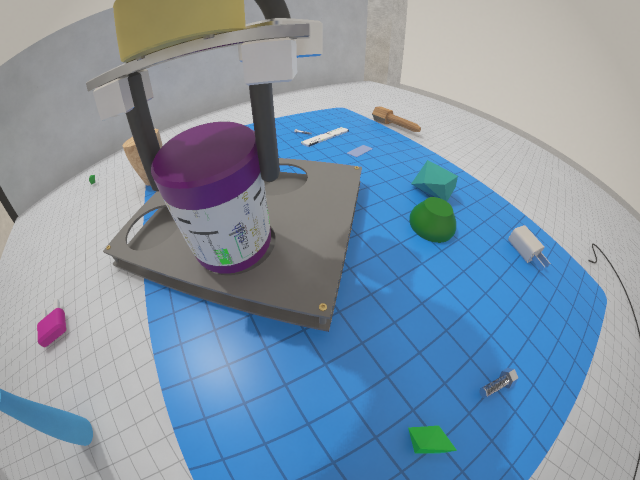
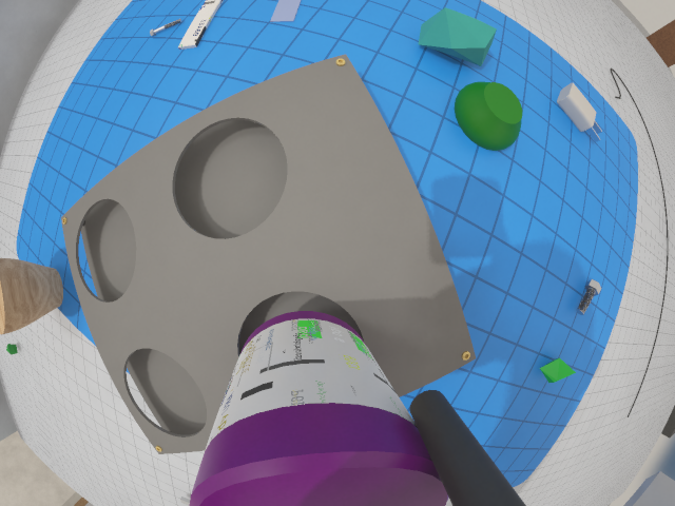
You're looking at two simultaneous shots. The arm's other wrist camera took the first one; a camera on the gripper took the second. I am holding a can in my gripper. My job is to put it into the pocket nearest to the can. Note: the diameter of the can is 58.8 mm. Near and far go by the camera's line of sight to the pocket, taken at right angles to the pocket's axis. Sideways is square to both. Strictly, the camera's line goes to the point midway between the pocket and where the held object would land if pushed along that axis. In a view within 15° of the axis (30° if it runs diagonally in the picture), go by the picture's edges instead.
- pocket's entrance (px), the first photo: [235, 242]
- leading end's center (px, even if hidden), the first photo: [231, 239]
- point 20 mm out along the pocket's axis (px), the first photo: [229, 222]
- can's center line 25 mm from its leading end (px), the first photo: [223, 216]
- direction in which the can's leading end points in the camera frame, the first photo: [-0.06, 0.59, 0.80]
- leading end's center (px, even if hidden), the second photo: [305, 370]
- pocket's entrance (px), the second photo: [299, 355]
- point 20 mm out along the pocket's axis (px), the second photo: [294, 373]
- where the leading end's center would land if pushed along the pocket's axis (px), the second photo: [306, 362]
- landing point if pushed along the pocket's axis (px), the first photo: [234, 247]

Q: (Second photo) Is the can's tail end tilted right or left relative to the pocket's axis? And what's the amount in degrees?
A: 8 deg right

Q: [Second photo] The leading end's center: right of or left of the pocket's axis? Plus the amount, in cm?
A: 0.4 cm right

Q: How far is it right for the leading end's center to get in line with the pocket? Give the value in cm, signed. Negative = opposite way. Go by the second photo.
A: -0.4

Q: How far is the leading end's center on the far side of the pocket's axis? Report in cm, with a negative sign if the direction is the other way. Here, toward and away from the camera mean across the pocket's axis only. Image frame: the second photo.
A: +0.3

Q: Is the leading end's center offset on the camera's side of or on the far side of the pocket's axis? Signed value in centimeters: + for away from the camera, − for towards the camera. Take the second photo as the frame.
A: +0.3

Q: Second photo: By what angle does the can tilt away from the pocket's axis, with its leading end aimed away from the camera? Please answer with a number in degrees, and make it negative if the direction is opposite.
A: -3

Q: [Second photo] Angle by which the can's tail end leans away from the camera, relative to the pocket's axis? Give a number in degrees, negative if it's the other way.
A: +3

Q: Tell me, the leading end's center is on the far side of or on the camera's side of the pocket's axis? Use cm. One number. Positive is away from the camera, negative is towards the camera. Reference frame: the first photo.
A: -0.5

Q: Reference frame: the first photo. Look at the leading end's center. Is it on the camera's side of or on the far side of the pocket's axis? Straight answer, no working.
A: camera's side

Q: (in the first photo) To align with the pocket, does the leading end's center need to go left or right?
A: right

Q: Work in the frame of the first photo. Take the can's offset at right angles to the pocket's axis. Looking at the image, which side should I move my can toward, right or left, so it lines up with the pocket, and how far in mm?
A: Right, 2 mm
